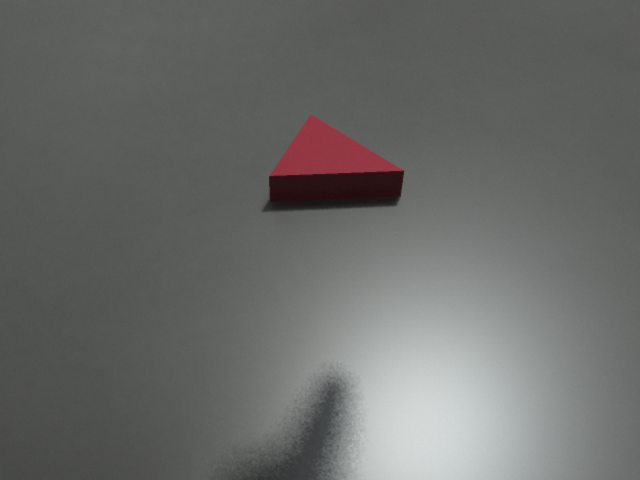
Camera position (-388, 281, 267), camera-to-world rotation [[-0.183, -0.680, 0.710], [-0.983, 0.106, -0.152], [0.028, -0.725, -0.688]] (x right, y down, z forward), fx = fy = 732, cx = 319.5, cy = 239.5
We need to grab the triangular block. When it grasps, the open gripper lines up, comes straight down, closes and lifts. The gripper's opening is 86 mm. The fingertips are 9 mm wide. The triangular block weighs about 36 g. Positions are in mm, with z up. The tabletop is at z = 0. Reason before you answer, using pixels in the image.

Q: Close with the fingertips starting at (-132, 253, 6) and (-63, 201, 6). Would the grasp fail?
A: Open fingertips: (267, 263) and (340, 169)
Their height above the table: 6 mm
Way in: a finger hits the triangular block at (334, 150).
Answer: Yes.
